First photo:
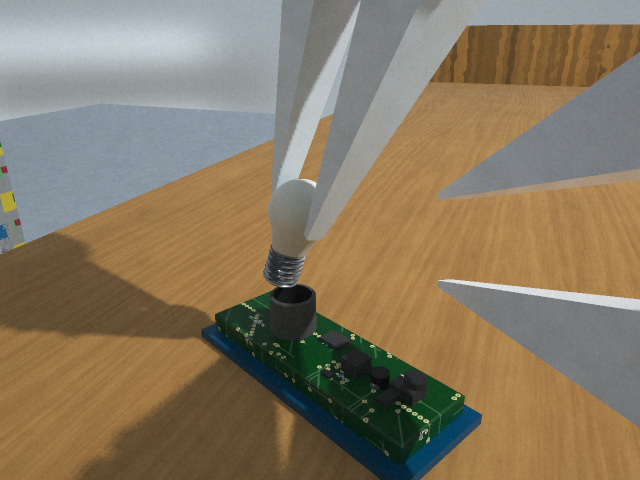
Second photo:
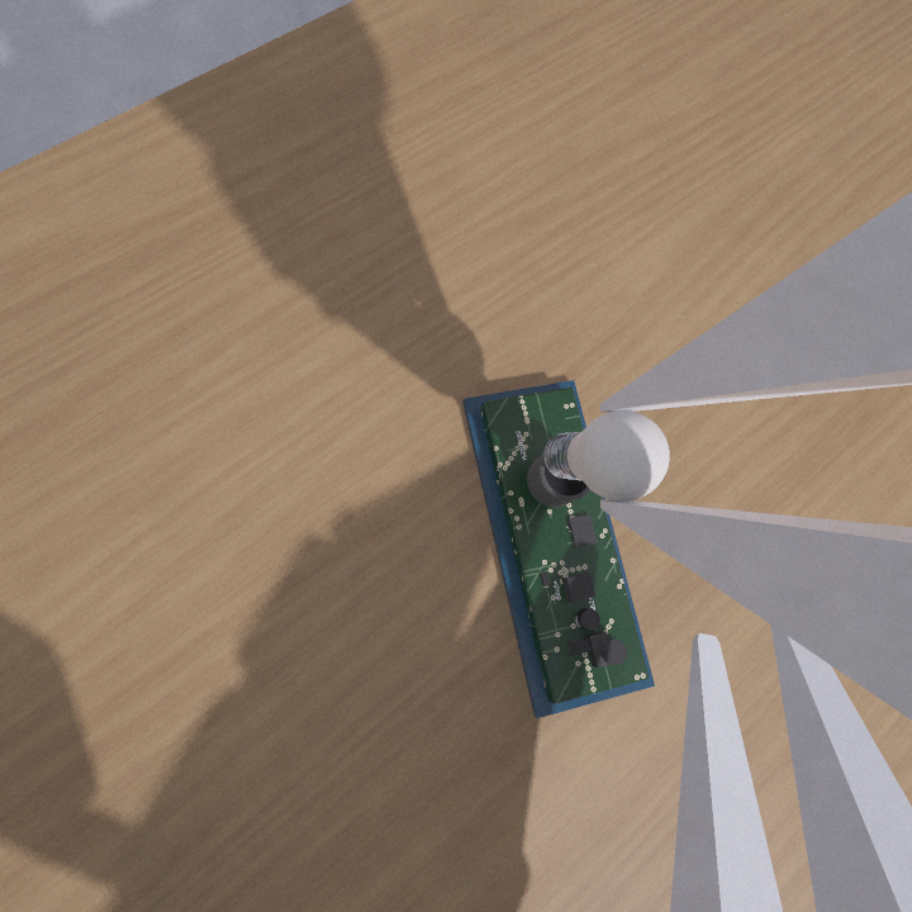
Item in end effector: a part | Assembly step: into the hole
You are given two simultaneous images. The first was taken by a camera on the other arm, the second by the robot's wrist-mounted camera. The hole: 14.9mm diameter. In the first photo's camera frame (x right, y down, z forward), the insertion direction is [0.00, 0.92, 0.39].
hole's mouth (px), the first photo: (292, 293)
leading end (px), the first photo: (280, 278)
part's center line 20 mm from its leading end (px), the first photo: (293, 233)
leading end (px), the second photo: (562, 455)
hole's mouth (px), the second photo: (567, 471)
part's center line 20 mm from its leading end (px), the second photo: (601, 455)
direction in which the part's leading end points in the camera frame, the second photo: [-0.35, 0.00, 0.93]
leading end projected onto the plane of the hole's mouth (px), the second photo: (556, 460)
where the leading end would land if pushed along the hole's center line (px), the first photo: (280, 292)
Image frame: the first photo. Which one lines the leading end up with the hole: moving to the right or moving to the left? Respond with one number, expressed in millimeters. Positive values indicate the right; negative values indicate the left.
4.6
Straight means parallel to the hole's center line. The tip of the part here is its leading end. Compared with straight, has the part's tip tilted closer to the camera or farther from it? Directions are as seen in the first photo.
Farther from the camera.
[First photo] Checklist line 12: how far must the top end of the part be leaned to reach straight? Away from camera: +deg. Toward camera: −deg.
5.3°
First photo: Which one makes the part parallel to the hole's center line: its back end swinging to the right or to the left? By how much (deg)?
16.5 degrees left
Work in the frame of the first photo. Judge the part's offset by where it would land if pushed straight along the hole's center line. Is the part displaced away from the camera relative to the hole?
Yes
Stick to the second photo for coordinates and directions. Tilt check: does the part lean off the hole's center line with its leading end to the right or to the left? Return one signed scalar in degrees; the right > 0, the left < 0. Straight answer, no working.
-12.5
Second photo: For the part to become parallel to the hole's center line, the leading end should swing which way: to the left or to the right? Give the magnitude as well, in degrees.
12.5 degrees right
